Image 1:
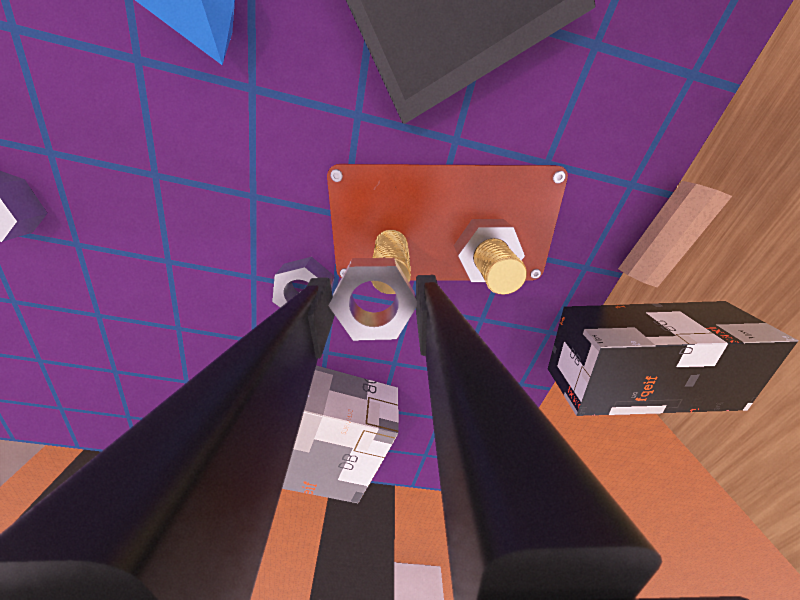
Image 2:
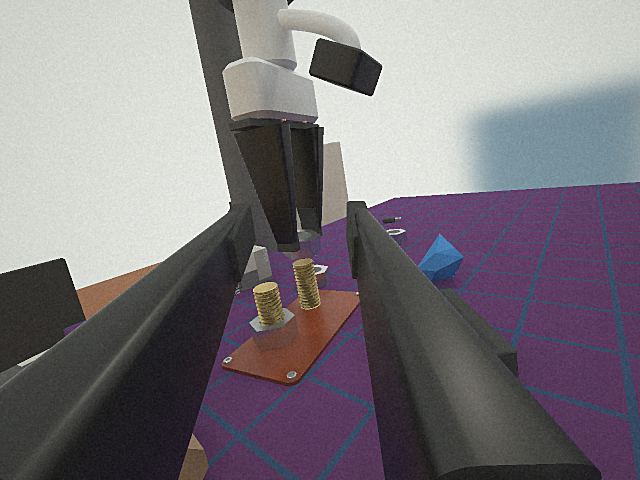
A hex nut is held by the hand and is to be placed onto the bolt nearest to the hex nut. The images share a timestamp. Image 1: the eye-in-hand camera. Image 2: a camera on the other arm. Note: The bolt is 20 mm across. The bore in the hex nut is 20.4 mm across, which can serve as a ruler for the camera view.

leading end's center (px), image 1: [374, 291]
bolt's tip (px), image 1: [390, 277]
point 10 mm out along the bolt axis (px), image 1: [390, 286]
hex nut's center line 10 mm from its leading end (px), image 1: [374, 299]
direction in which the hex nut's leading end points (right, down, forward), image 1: [-0.07, -0.33, 0.94]
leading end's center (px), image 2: [301, 251]
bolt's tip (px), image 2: [302, 261]
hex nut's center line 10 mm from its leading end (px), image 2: [301, 242]
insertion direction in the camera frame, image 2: [0.16, 0.97, 0.19]
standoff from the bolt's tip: 7 mm
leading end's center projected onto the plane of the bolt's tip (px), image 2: [303, 258]
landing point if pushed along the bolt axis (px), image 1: [375, 284]

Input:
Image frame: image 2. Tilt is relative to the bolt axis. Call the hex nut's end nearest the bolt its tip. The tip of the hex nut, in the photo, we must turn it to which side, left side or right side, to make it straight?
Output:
right

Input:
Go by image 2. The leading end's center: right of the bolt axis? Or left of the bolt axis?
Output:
right

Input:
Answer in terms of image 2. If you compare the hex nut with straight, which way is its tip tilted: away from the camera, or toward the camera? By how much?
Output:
Away from the camera, 9 degrees

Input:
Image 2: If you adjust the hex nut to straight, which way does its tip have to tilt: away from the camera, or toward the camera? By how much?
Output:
Toward the camera, 9 degrees

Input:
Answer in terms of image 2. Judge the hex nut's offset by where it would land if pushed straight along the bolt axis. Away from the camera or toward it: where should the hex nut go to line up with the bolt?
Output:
Toward it
